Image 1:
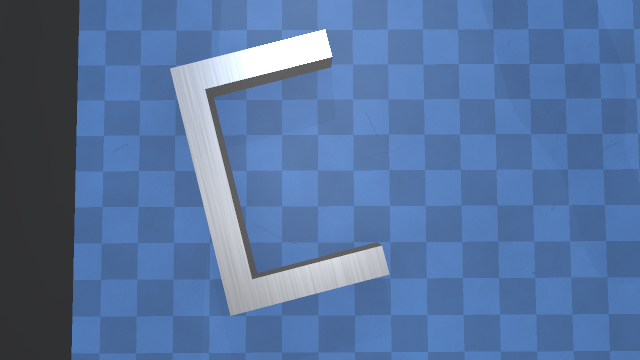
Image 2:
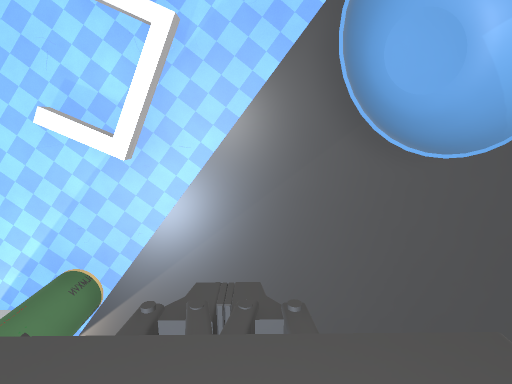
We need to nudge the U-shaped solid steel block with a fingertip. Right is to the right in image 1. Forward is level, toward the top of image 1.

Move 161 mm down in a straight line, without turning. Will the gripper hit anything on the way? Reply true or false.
false
